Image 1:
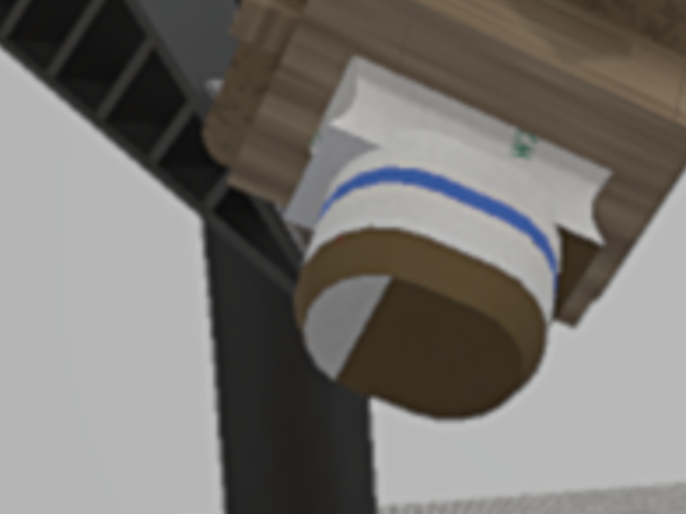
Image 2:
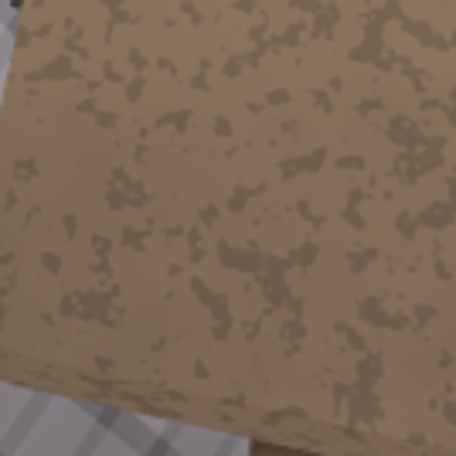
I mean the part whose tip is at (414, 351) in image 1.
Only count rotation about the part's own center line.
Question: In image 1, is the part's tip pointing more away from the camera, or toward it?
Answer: Toward

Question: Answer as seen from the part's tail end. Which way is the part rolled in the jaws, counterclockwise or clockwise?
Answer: Clockwise

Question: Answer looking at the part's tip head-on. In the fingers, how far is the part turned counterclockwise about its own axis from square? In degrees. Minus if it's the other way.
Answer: 10

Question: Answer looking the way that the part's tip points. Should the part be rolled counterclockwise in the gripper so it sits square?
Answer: Yes
